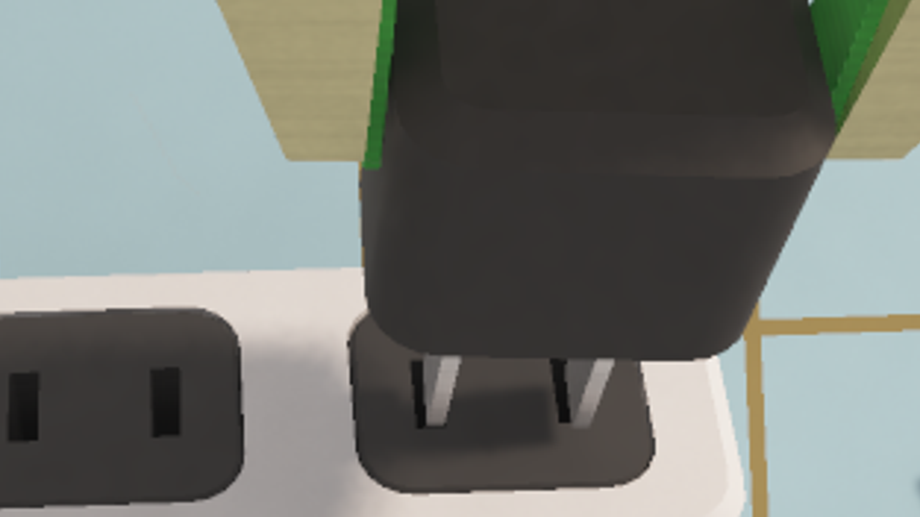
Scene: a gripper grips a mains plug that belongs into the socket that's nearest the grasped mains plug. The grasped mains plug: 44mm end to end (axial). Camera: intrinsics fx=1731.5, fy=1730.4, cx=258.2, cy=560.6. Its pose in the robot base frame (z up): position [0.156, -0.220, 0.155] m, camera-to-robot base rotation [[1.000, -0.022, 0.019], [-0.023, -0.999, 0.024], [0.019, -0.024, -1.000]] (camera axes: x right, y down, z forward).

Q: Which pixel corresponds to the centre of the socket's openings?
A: [498, 390]
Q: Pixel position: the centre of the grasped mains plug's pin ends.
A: [504, 398]
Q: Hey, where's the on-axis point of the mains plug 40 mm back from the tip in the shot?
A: [604, 59]
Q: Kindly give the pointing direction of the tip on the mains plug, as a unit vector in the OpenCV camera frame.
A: [-0.05, 0.50, 0.87]
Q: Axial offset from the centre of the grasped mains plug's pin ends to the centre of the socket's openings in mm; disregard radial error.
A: 2.2 mm
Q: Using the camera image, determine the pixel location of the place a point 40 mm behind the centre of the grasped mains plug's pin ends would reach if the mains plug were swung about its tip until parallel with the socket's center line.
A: [576, 59]
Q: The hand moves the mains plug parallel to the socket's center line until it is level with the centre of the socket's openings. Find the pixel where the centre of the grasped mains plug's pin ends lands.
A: [501, 413]
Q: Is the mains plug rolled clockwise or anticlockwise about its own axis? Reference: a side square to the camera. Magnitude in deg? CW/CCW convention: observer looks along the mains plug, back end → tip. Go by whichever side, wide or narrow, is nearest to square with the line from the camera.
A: Anticlockwise, 18 degrees
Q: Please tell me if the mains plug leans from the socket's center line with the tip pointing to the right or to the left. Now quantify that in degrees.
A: Left, 3 degrees
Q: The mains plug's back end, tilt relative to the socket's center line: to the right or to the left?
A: Right
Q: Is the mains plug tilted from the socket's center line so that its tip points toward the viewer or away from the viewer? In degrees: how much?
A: Toward, 1 degree
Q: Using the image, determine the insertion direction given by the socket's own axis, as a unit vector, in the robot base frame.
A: [0.01, -0.47, -0.88]
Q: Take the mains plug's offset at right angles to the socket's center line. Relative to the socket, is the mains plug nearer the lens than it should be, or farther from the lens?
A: Nearer
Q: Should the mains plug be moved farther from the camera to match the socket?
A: Yes
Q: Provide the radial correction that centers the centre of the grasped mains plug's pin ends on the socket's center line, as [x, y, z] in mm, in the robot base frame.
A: [0.0, 2.1, -1.1]
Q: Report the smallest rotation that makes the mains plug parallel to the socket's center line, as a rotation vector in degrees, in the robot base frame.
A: [0, -2, 1]
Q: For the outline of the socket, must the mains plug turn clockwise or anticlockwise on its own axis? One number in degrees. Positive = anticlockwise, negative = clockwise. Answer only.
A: 2
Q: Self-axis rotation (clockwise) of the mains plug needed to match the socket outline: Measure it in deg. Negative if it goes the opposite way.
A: -2
